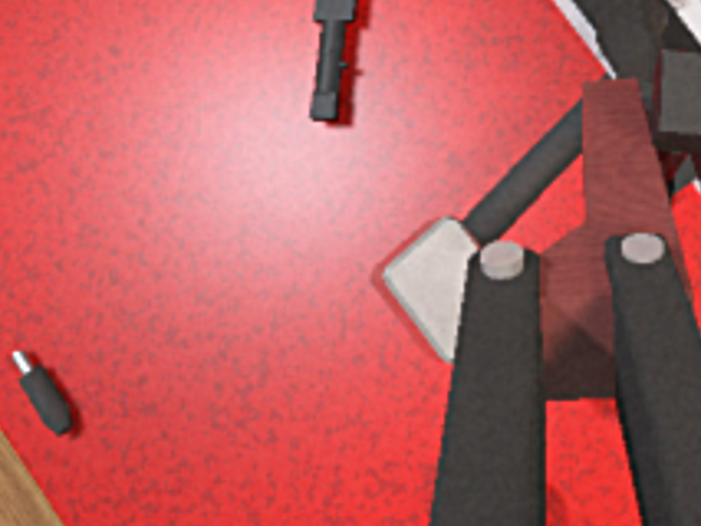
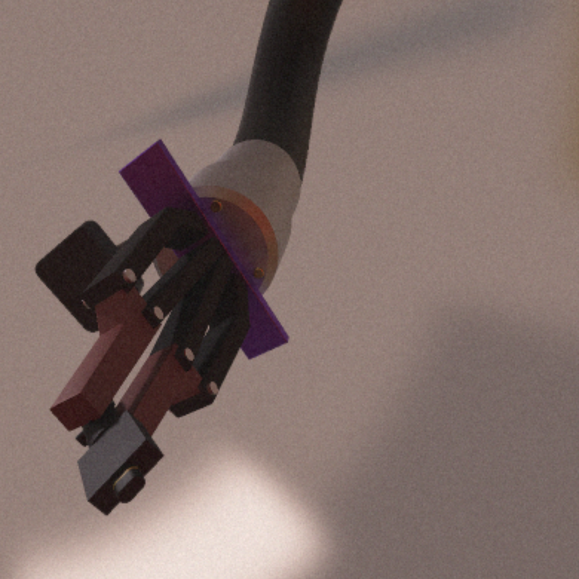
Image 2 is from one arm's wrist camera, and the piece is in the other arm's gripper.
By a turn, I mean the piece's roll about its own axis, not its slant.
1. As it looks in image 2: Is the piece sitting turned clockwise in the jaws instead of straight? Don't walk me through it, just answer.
no

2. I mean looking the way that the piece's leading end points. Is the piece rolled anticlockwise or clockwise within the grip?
clockwise

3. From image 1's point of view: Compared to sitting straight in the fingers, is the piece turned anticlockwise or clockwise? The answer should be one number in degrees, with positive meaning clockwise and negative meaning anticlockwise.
8.0
